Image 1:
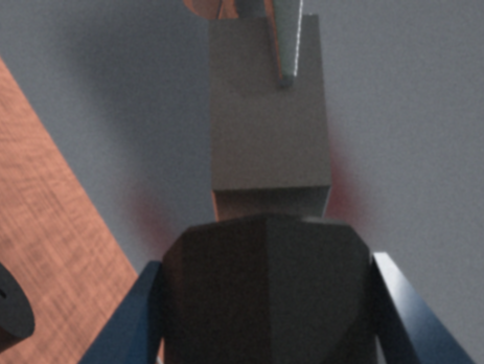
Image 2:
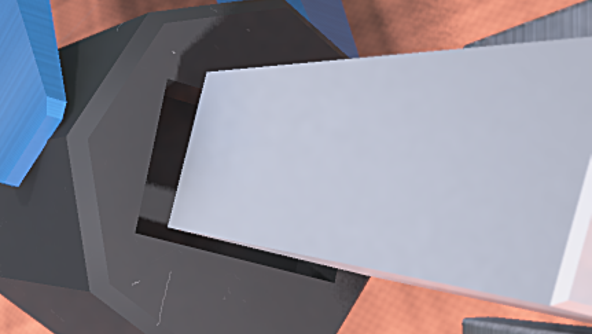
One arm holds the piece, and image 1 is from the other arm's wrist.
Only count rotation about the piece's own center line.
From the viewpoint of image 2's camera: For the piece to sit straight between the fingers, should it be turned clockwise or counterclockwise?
counterclockwise

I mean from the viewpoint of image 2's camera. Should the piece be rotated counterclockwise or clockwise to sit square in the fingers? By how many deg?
14 deg counterclockwise

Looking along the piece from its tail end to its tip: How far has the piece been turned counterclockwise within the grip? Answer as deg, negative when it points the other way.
-14

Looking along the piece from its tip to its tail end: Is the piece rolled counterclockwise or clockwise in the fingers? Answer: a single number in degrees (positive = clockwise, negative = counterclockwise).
-14
